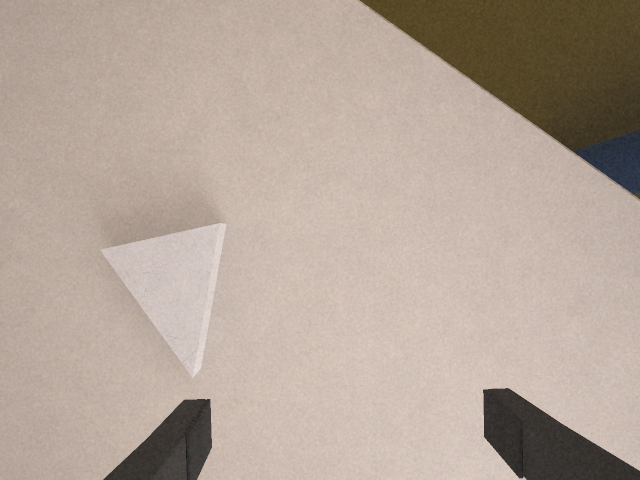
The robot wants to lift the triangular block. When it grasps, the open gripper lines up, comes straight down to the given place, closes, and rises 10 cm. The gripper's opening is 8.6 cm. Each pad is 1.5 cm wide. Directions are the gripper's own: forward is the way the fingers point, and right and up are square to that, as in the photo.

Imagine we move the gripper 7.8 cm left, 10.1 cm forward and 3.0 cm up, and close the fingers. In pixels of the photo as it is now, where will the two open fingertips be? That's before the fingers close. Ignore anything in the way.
(109, 292) and (267, 287)

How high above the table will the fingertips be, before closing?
0.8 cm

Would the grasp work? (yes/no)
yes

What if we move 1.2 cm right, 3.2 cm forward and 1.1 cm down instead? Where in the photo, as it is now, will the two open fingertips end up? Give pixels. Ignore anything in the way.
(262, 415) and (482, 407)

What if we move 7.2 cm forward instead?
(245, 357) and (424, 351)

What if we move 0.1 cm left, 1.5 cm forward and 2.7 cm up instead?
(216, 328) and (461, 320)

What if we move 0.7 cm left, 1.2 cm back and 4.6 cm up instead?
(172, 280) and (473, 271)

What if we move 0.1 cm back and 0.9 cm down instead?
(211, 453) and (485, 442)

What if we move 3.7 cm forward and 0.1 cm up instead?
(232, 380) and (446, 373)
